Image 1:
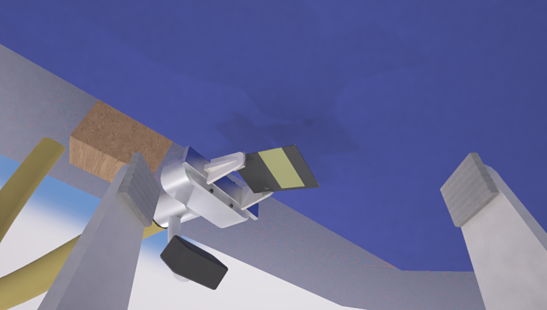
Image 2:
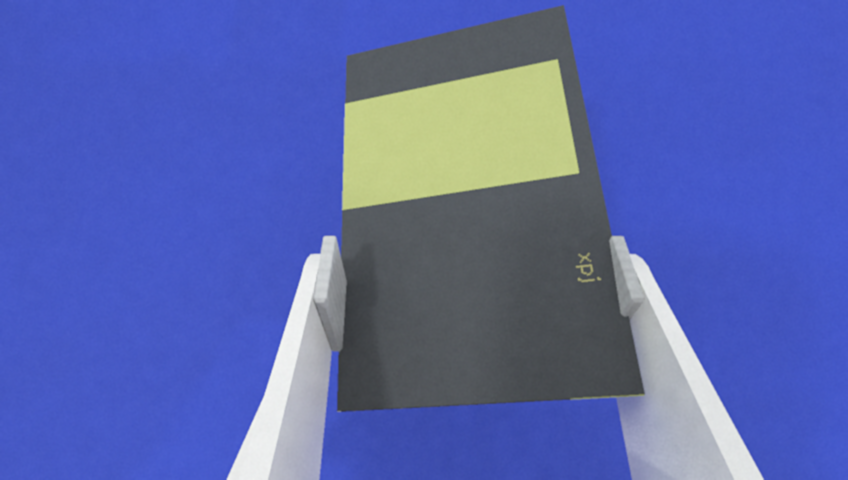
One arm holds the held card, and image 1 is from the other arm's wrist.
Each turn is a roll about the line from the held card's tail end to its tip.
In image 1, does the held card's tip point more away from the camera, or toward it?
toward

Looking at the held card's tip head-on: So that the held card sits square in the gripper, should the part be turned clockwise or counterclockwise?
counterclockwise

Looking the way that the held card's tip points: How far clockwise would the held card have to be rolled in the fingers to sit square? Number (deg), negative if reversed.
15
